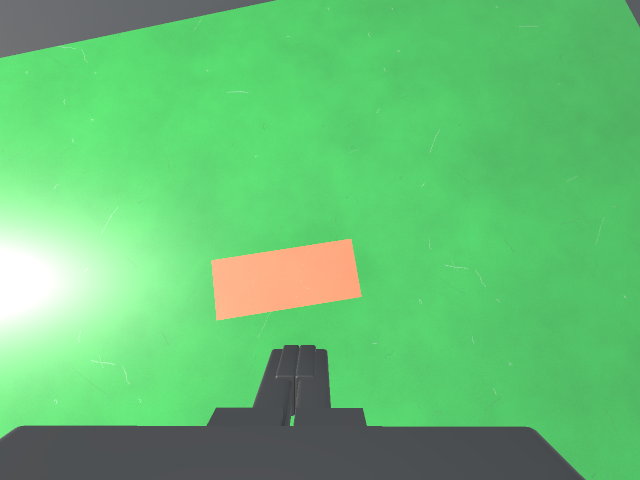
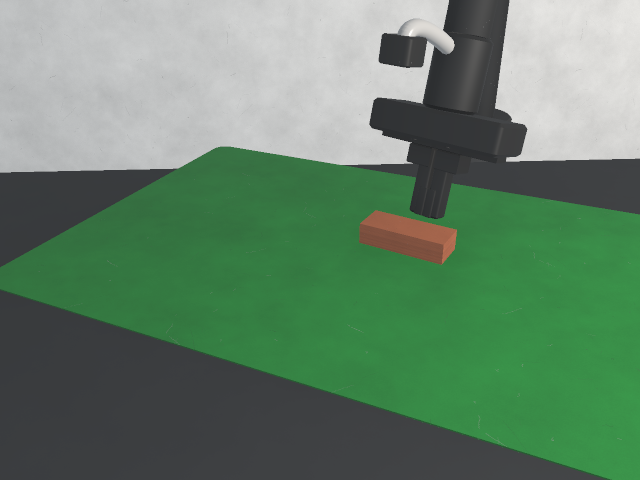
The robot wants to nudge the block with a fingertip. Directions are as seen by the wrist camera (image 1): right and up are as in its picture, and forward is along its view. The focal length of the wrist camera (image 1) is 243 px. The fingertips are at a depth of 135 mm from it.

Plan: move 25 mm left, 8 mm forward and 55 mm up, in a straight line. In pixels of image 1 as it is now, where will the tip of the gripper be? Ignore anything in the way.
(258, 260)

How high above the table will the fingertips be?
12 mm

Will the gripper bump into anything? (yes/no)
yes

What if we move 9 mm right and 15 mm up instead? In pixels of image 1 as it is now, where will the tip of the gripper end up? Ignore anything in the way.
(315, 334)

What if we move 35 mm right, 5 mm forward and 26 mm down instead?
(361, 402)

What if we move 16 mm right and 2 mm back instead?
(328, 363)
